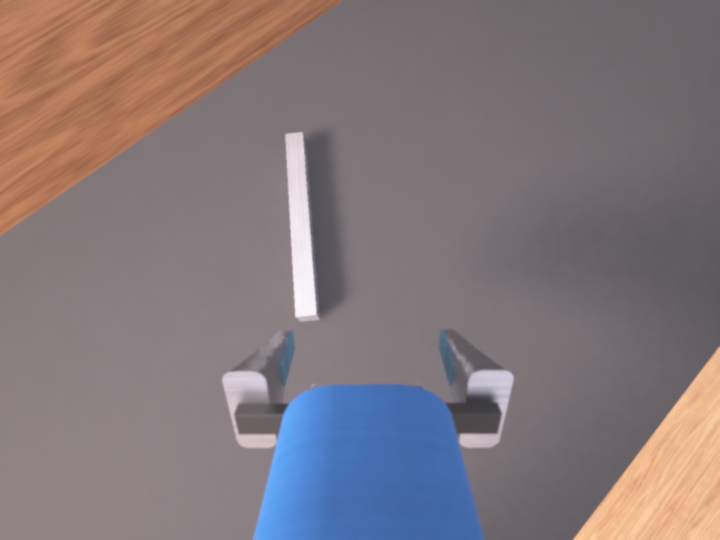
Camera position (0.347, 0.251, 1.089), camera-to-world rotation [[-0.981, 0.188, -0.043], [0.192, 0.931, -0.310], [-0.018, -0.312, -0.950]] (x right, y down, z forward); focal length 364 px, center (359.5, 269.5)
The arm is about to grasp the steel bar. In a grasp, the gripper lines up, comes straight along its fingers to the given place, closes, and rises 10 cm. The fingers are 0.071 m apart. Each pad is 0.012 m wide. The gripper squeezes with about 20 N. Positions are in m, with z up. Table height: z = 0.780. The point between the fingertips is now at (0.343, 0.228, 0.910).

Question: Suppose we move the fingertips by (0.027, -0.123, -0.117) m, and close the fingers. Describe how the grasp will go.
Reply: It's held firmly, and lifts cleanly.

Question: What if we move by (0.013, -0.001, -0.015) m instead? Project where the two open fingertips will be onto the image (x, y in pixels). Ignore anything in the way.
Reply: (275, 346) and (410, 345)

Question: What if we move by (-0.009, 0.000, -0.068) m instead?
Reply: (327, 349) and (433, 349)

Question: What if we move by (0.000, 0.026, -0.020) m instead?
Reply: (308, 393) and (445, 392)

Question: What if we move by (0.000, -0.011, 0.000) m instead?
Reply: (291, 318) and (433, 317)

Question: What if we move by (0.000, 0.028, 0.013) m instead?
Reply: (297, 398) and (461, 398)

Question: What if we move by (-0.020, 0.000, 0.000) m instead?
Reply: (335, 331) and (480, 330)

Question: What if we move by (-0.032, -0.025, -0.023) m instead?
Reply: (350, 291) and (474, 290)

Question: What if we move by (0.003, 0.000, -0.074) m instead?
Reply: (310, 354) and (414, 353)
